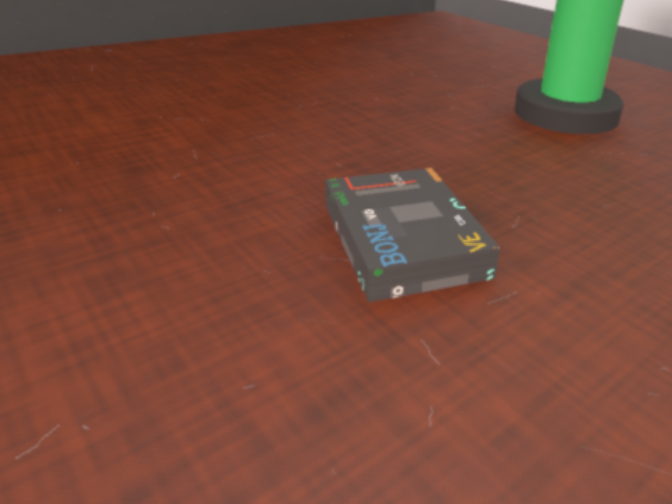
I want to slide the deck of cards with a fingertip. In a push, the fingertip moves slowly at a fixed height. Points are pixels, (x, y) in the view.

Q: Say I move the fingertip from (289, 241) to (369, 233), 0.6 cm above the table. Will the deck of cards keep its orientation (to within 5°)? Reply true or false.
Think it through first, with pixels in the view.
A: In the view, it goes mostly right.
The center of mass is at (404, 225). Projected to the push's height, it's at (404, 230).
The push's line passes through the center of mass.
Pushing right, through the center of mass, slides it with almost no turn.
Answer: true
